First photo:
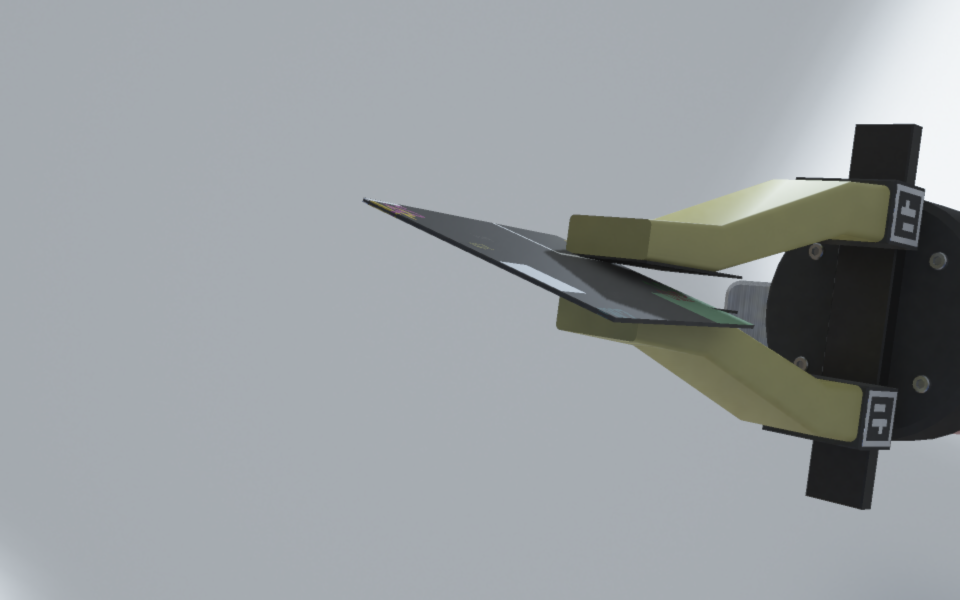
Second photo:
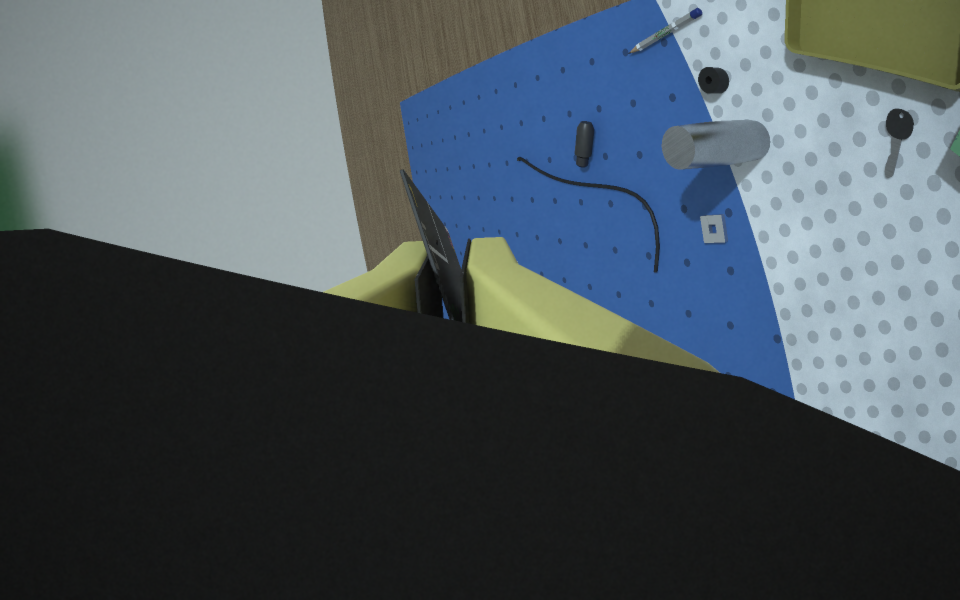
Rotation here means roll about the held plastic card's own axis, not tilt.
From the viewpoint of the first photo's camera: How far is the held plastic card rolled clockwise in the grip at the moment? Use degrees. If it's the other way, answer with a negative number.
16.6

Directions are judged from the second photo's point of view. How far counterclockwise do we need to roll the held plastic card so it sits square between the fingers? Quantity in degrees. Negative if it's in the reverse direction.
-16.6

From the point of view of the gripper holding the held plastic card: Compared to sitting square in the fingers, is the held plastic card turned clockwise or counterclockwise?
counterclockwise
